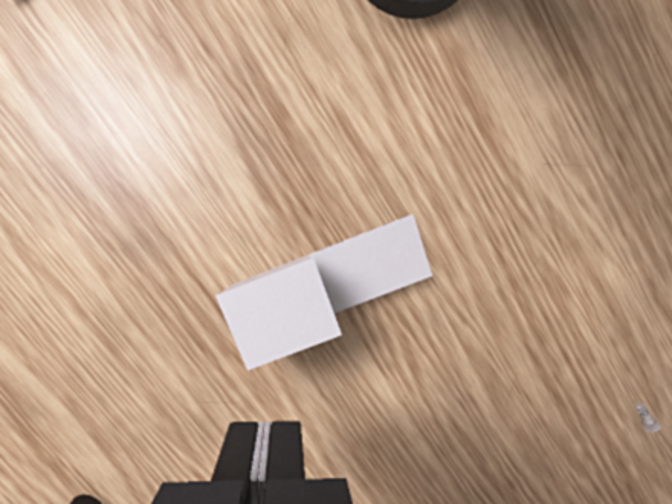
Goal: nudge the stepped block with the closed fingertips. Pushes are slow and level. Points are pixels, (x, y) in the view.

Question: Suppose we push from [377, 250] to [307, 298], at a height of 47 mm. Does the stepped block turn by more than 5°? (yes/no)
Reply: no
